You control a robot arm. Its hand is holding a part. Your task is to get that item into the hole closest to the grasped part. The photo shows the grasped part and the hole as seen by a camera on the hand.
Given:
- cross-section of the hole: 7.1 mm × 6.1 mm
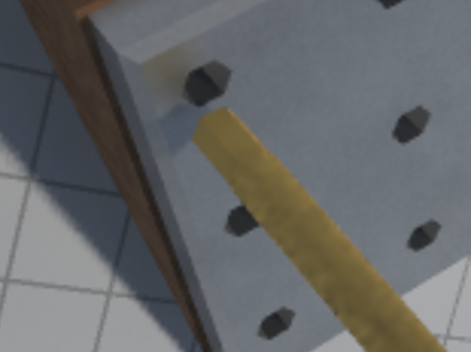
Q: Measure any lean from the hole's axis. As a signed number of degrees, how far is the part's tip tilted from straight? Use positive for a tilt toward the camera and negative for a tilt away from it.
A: -3°

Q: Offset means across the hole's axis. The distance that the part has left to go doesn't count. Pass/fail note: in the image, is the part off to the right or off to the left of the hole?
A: Off to the left

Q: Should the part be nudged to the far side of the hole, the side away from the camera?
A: No

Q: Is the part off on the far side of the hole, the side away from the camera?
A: Yes
